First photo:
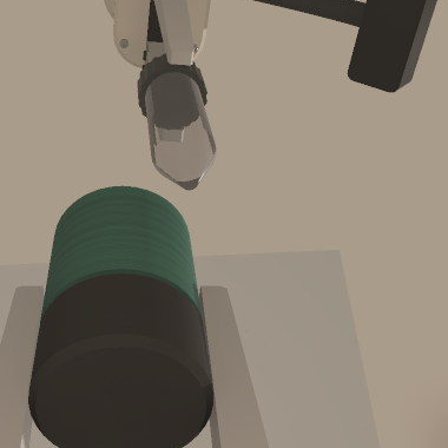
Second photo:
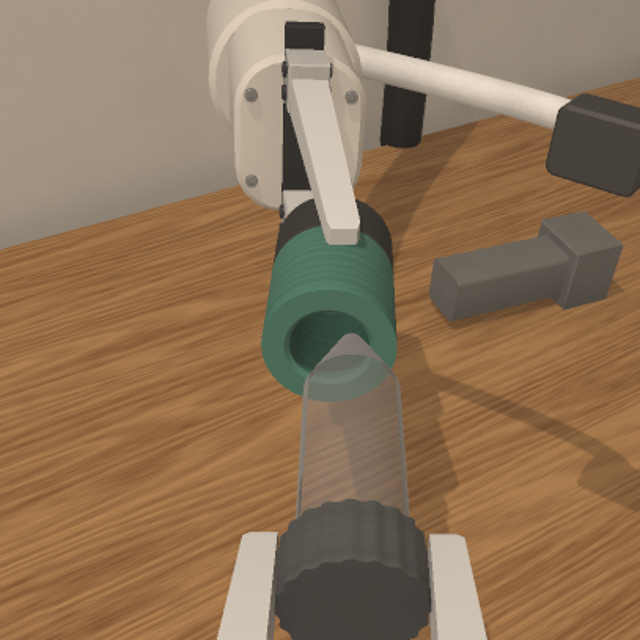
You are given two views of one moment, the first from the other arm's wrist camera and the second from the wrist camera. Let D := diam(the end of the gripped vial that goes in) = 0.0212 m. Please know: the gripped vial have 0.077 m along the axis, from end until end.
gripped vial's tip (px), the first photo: [189, 182]
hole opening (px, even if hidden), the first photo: [122, 245]
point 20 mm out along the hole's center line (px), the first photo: [122, 206]
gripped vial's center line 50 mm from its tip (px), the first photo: [175, 113]
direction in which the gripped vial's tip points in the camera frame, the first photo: [0.03, 0.53, -0.85]
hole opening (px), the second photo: [329, 348]
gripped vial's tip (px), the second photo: [351, 342]
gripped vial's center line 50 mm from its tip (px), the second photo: [352, 494]
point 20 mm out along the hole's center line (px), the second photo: [326, 393]
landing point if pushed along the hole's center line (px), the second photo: [352, 285]
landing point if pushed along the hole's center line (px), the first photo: [197, 230]
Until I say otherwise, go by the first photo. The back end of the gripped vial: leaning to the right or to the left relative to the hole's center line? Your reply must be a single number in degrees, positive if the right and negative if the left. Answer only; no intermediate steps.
-0.8
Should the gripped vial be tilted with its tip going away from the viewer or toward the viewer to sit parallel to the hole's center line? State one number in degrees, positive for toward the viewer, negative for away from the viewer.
1.0
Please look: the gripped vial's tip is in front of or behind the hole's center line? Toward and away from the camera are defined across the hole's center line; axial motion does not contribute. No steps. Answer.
in front
